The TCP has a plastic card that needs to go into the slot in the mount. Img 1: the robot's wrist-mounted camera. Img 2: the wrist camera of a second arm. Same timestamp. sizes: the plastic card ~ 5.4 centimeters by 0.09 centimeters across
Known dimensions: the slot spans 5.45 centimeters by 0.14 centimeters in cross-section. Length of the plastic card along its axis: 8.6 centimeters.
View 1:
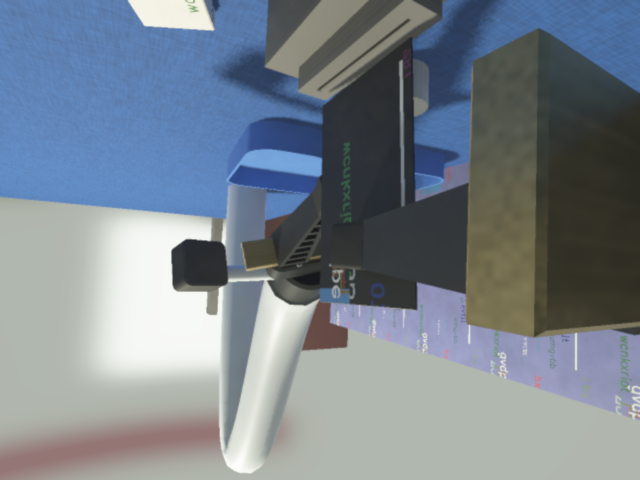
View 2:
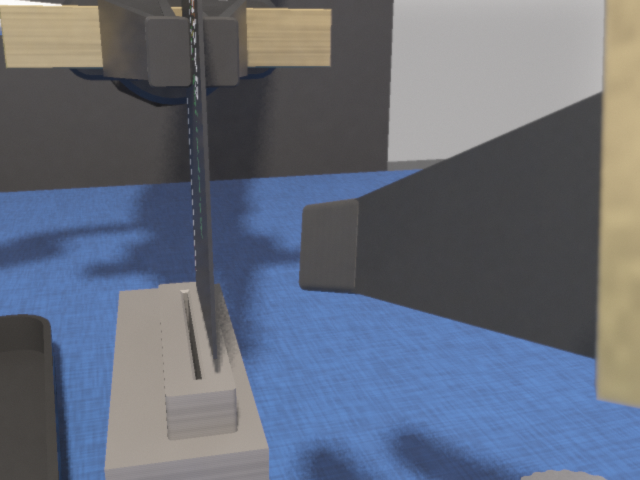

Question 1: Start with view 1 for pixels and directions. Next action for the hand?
Tilt the plastic card's back end 3° away from the camera, pivoting on its tip. Move the plastic card 1.5 mm left and 4.1 mm towards the camera. Then slide it straight in.
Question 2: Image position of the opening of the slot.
(356, 61)
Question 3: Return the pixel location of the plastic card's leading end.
(360, 76)
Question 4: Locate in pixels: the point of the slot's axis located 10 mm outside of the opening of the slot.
(355, 87)
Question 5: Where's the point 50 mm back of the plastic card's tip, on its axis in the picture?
(360, 205)
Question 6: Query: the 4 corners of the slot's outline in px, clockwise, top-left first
(319, 89), (405, 21), (409, 23), (321, 89)
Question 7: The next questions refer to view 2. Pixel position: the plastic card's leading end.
(205, 317)
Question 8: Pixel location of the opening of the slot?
(191, 328)
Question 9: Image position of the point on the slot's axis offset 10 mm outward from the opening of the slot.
(189, 292)
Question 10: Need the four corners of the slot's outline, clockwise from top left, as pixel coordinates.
(182, 291), (187, 291), (201, 375), (195, 376)
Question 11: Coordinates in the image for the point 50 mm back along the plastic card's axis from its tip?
(195, 118)
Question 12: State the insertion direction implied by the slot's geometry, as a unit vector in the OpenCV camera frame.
[-0.01, 0.96, 0.30]
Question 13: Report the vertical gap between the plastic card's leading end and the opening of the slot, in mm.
3.7 mm
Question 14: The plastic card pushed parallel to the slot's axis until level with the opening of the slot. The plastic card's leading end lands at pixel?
(205, 330)
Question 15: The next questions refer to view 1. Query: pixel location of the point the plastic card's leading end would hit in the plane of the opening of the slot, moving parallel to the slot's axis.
(360, 67)
